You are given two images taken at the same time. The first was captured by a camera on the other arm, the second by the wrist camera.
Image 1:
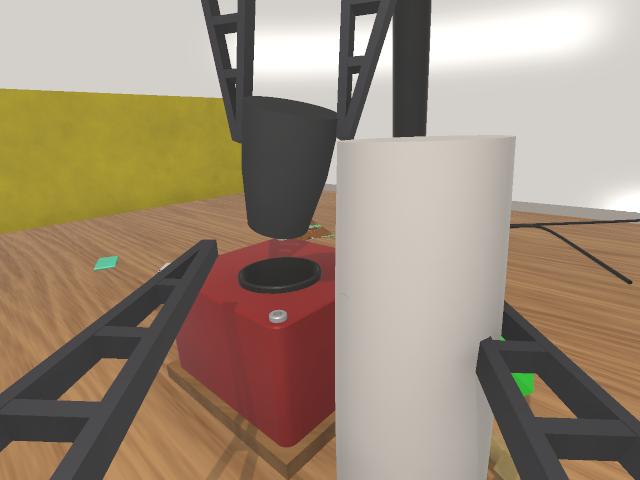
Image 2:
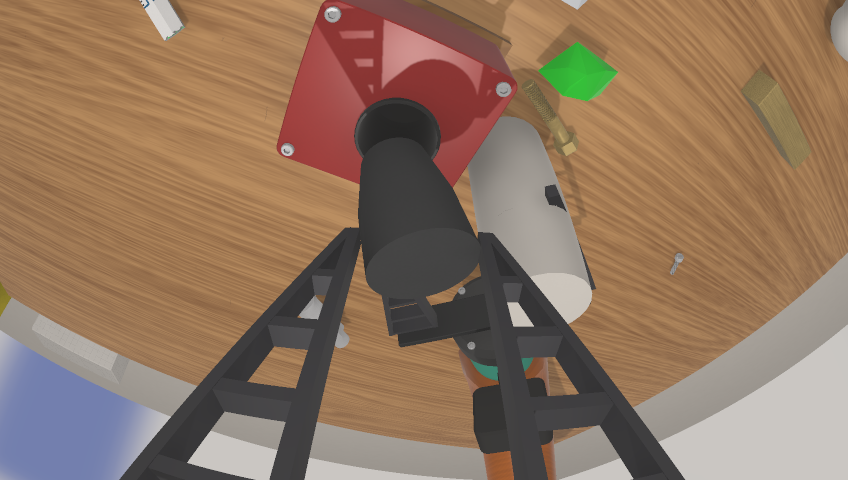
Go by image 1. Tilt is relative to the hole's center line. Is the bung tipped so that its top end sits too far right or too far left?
right

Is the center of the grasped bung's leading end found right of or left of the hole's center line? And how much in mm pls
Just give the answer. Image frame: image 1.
right, 1 mm

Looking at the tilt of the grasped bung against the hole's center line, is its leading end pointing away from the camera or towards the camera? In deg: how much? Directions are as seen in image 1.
away, 13°

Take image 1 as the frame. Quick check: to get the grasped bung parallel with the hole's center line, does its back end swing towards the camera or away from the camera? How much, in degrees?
away, 13°

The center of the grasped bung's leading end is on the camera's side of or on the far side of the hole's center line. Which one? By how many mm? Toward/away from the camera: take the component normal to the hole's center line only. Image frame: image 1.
far side, 1 mm
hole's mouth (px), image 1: [280, 270]
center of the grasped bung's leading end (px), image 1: [278, 224]
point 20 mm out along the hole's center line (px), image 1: [276, 224]
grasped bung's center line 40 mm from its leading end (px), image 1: [290, 124]
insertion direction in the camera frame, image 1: [0.04, 0.95, 0.31]
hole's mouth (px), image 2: [397, 139]
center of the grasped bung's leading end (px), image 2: [394, 164]
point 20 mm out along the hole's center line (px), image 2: [393, 167]
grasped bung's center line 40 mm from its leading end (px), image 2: [419, 251]
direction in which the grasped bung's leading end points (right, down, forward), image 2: [-0.23, -0.76, 0.61]
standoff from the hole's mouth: 20 mm
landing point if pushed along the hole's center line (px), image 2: [398, 137]
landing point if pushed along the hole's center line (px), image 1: [281, 269]

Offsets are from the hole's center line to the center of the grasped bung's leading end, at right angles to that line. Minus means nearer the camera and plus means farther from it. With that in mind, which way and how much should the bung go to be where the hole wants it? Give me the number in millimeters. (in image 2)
+1 mm

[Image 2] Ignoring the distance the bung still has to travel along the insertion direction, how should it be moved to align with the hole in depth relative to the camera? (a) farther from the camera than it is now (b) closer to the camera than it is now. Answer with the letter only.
a
